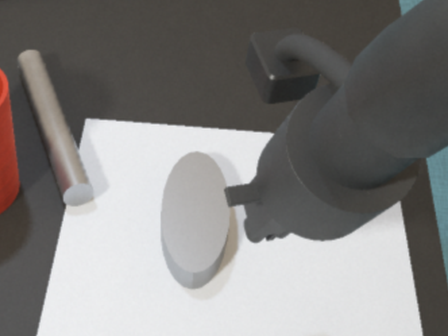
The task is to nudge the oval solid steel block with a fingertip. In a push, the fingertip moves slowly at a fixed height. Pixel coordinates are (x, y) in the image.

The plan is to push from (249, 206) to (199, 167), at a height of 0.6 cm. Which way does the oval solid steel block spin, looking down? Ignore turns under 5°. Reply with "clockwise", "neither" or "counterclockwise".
counterclockwise
